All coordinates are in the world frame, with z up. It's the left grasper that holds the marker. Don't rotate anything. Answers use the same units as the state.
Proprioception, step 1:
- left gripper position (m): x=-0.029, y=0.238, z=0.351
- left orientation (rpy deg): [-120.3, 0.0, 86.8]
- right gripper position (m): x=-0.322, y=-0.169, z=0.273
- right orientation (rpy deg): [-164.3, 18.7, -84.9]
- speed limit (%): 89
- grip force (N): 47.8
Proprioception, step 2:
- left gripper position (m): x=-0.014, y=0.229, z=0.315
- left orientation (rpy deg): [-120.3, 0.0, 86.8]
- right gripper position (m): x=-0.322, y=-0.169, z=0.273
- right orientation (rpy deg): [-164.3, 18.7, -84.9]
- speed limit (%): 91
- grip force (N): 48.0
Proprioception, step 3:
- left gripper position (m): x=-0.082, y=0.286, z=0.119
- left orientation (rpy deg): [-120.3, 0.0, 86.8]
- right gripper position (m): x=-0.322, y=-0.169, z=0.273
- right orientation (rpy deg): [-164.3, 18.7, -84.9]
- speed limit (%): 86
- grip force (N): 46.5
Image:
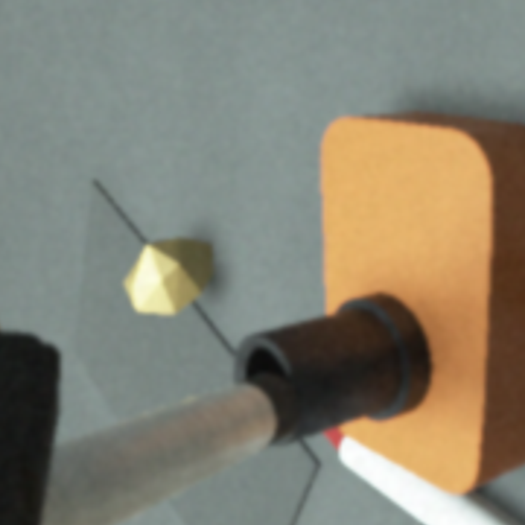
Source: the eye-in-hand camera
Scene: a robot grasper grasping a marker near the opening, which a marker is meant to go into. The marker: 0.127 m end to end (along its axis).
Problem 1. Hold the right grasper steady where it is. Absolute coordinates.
x=-0.322, y=-0.169, z=0.273

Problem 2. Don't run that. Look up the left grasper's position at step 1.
x=-0.029, y=0.238, z=0.351
